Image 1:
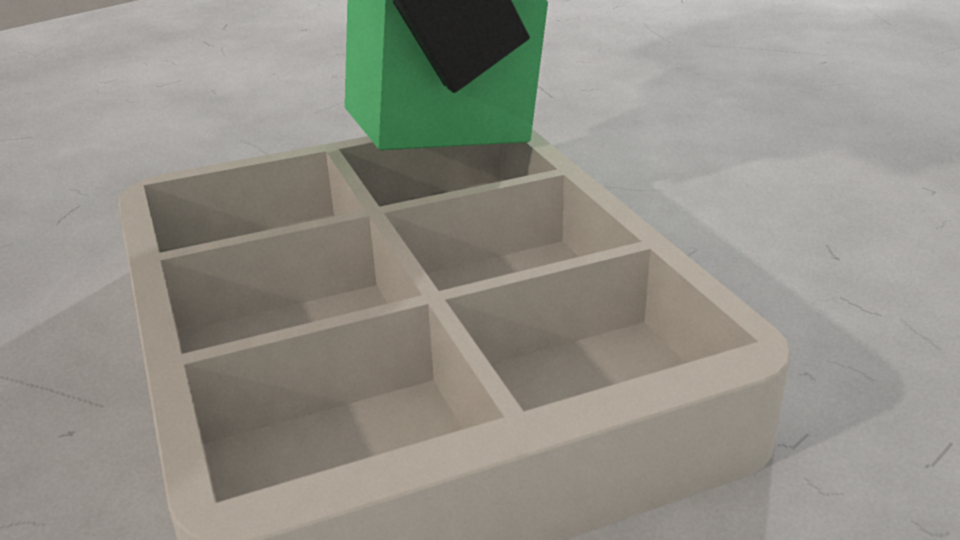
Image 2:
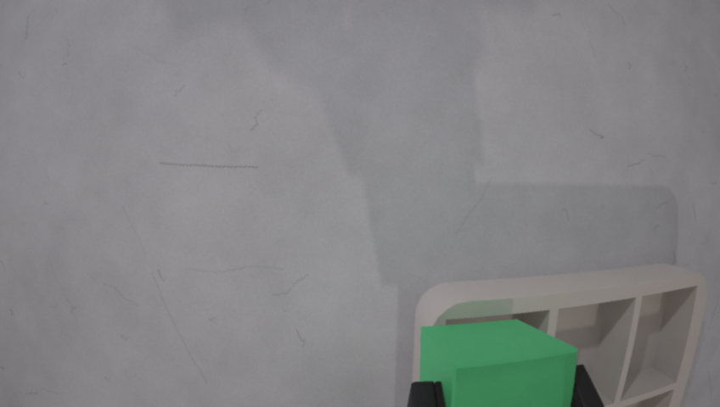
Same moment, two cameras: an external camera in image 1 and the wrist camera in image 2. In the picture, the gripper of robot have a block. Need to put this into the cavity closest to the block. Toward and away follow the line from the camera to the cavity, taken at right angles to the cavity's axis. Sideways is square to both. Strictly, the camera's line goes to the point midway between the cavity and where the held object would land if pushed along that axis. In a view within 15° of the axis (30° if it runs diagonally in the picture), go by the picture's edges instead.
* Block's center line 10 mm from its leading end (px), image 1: (438, 90)
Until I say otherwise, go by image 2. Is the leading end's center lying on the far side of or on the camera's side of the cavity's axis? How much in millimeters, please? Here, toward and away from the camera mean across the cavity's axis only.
8.0 mm to the camera's side
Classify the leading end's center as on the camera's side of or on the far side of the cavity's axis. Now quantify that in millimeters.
8.0 mm to the camera's side
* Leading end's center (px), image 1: (435, 126)
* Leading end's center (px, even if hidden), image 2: (467, 384)
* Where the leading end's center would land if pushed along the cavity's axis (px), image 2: (463, 377)
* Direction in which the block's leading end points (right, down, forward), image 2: [-0.05, 0.07, 1.00]
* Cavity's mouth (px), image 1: (444, 158)
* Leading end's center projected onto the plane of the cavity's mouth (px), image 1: (436, 142)
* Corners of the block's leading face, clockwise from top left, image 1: (347, 110), (482, 105), (527, 142), (380, 150)
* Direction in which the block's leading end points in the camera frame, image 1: [-0.09, 0.88, 0.46]
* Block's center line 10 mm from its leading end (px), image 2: (477, 395)
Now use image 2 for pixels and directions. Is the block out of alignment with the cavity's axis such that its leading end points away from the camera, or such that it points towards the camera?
Away
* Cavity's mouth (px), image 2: (493, 378)
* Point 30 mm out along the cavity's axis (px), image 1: (438, 48)
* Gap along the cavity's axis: 4.7 mm
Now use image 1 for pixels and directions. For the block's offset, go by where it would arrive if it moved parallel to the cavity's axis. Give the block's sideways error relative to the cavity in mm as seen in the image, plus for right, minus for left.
-1.9 mm
